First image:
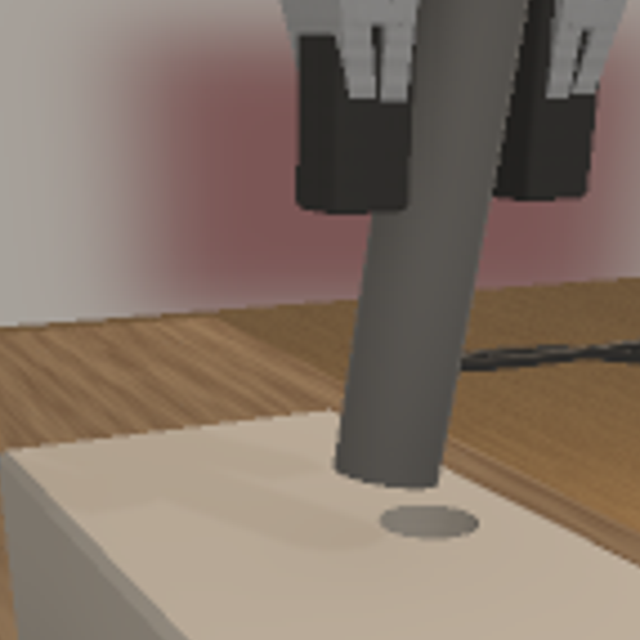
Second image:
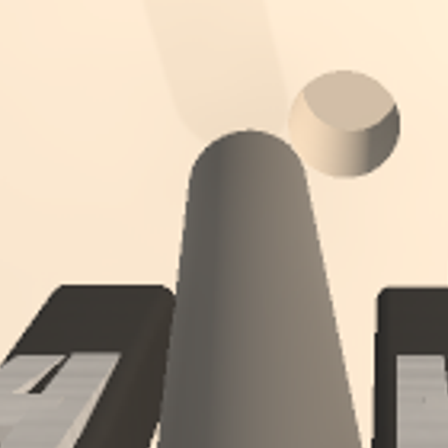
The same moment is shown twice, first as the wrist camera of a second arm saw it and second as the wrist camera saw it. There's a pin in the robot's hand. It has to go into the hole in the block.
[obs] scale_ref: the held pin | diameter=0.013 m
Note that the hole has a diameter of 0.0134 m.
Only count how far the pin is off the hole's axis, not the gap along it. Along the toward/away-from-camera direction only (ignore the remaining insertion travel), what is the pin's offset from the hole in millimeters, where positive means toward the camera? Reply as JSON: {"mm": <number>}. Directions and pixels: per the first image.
{"mm": 10}
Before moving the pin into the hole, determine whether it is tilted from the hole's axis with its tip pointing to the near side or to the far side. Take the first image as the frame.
Near side
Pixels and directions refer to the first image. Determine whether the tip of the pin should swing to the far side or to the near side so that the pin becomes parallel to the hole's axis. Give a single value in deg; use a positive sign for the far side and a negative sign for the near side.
6
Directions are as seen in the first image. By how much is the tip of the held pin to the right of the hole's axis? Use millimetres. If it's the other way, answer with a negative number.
-6
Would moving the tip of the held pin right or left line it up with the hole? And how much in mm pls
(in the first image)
Right, 6 mm
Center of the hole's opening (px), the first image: (428, 521)
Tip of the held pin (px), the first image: (385, 475)
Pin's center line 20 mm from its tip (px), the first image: (414, 304)
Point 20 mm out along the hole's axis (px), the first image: (437, 367)
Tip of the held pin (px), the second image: (248, 186)
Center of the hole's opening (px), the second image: (344, 124)
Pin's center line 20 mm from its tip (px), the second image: (251, 266)
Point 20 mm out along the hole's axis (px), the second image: (335, 187)
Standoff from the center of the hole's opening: 9 mm
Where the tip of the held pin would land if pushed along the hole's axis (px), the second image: (258, 158)
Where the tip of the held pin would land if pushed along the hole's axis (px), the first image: (382, 545)
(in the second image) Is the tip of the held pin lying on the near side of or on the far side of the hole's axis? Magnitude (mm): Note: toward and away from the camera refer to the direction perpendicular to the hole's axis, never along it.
Far side, 7 mm
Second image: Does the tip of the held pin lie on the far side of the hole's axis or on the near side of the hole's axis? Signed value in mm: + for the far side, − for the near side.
7
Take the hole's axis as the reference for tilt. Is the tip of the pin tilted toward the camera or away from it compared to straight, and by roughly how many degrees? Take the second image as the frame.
Away from the camera, 3°
